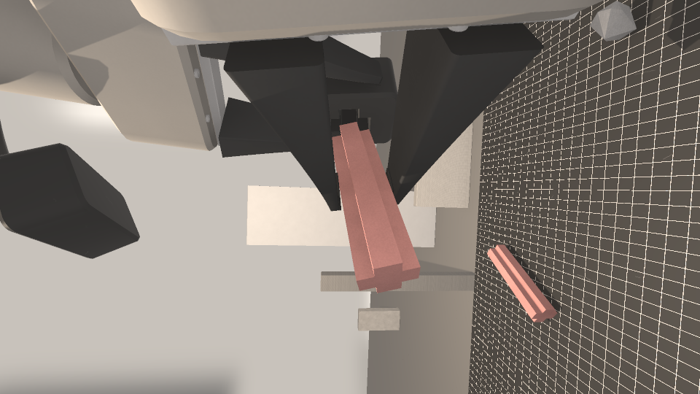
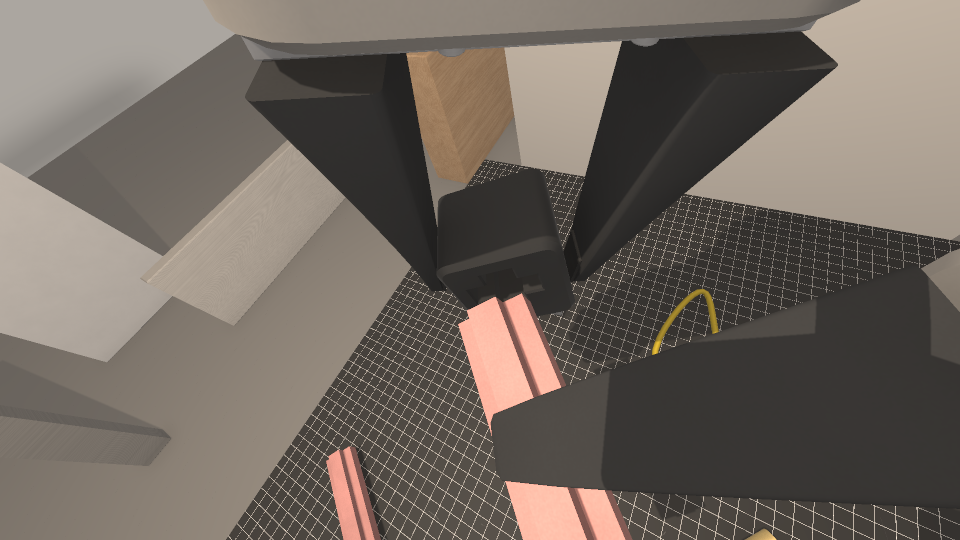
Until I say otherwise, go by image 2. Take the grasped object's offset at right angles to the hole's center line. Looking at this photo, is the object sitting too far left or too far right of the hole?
It's sitting too far left.
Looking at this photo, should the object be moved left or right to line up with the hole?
It should be moved right.
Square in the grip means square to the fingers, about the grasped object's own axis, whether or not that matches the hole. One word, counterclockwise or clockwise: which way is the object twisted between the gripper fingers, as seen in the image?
counterclockwise
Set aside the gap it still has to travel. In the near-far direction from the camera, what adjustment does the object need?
Move it nearer the camera.
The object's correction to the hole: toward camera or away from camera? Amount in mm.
Toward camera, 2 mm.
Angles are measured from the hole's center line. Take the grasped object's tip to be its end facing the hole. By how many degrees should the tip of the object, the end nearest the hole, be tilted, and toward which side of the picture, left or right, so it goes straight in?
14.0° to the right
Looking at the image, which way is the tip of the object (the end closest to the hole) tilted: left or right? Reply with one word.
left
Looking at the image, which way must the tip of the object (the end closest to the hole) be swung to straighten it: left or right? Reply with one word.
right
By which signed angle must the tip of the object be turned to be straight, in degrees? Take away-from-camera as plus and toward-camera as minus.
+4.7°
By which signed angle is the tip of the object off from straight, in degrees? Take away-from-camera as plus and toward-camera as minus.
-4.7°
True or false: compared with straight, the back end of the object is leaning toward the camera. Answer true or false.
false
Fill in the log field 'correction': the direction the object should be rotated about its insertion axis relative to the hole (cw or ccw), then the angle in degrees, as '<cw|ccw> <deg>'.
cw 5.8
